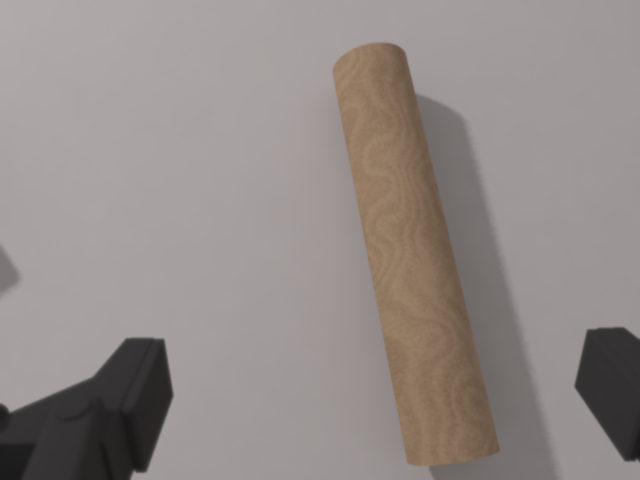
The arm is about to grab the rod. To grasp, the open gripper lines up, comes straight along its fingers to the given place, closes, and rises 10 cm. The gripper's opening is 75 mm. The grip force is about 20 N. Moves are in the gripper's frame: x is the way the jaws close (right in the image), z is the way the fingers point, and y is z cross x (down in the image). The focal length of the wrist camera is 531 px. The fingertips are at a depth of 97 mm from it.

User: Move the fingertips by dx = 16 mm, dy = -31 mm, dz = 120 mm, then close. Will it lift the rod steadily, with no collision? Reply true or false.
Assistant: false

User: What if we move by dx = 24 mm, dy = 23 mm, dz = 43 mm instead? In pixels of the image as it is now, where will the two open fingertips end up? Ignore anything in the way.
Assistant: (306, 335) and (578, 329)
